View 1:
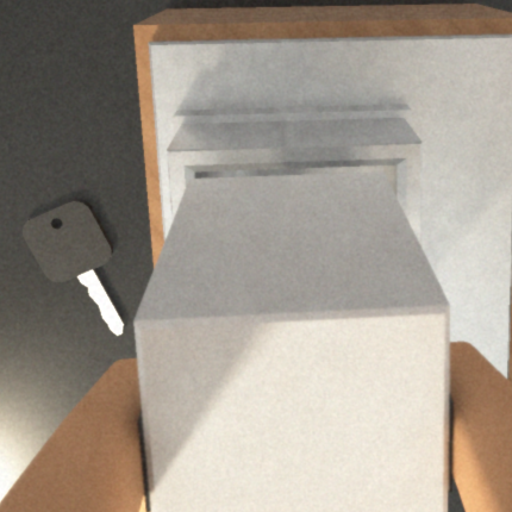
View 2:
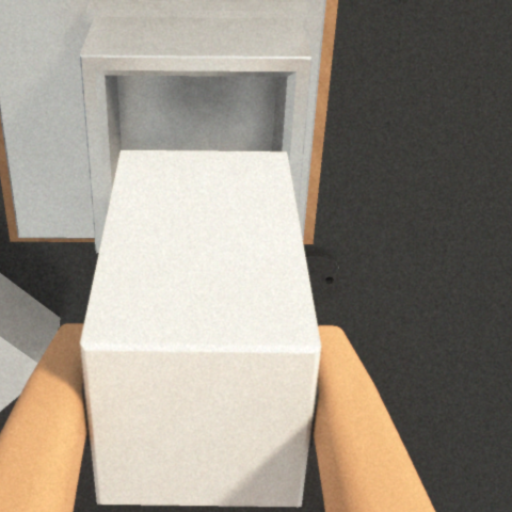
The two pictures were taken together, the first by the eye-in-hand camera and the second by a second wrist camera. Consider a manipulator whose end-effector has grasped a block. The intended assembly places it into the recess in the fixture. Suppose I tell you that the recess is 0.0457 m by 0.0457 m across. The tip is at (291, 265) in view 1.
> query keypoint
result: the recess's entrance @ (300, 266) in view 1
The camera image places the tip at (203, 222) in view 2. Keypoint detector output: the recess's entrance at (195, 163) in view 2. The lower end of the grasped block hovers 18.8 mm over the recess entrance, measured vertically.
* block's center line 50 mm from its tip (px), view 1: (296, 370)
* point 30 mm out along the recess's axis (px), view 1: (303, 316)
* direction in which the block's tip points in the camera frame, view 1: [-0.10, -0.27, 0.96]
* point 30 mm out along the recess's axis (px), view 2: (194, 219)
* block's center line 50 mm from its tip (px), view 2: (201, 345)
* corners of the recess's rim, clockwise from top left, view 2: (103, 78), (288, 79), (276, 238), (114, 237)
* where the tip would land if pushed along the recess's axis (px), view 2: (203, 187)
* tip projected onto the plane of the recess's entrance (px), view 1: (290, 238)

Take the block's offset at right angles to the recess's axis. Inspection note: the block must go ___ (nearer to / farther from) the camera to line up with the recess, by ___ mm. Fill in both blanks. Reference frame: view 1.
Farther from, 7 mm

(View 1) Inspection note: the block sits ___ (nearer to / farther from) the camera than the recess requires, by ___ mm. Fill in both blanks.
Nearer to, 7 mm

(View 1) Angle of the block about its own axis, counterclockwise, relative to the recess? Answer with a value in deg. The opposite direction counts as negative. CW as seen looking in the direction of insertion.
0

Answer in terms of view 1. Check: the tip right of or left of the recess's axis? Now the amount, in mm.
left, 2 mm

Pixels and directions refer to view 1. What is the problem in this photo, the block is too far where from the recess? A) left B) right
A

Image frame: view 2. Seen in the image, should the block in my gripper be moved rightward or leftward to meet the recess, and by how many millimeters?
Leftward, 2 mm

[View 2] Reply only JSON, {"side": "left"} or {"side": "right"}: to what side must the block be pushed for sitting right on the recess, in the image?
{"side": "left"}
